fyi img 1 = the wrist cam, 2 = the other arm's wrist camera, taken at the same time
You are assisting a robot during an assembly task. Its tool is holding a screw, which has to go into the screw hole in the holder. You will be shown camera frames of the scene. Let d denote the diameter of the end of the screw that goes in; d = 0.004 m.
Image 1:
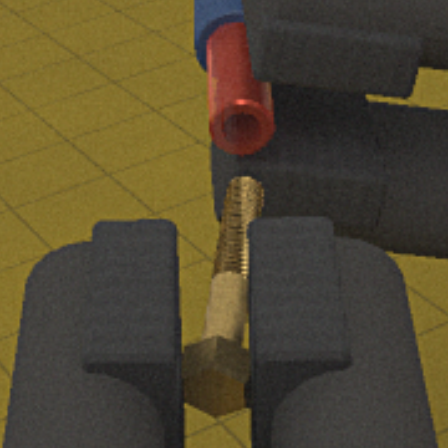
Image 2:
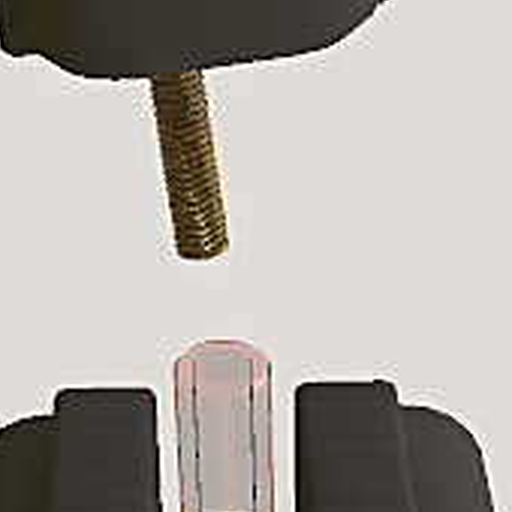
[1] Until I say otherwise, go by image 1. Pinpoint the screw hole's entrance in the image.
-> [241, 129]
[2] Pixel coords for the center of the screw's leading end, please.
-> [245, 190]
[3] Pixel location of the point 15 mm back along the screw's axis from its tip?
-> [230, 290]
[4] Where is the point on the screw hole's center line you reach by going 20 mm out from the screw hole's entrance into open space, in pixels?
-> [248, 239]
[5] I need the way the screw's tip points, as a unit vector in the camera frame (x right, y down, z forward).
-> [0.17, -0.50, 0.85]
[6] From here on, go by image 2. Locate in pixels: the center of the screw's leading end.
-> [203, 249]
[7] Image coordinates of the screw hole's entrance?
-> [221, 365]
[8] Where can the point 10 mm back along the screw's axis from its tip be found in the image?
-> [182, 121]
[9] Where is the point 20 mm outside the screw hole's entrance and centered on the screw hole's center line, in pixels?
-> [212, 128]
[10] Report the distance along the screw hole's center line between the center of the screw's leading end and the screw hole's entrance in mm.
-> 10.2 mm
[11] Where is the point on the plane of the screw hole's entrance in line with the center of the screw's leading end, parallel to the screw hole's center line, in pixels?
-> [208, 367]
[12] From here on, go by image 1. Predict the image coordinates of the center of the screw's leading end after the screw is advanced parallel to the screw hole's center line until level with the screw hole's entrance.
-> [242, 137]
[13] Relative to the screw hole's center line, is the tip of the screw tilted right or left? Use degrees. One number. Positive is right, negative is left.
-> 8
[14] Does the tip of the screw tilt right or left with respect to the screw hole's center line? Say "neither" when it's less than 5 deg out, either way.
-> right
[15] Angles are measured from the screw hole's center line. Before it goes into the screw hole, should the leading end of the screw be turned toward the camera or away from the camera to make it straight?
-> away
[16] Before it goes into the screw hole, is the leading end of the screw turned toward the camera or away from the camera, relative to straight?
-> toward
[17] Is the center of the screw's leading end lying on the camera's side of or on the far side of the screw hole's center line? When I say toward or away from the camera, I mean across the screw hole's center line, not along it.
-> far side
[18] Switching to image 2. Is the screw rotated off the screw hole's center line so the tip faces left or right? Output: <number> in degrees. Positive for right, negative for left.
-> 6
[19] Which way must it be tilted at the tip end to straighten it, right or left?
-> left
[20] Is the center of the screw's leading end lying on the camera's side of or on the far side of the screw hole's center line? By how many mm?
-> 0.2 mm to the camera's side
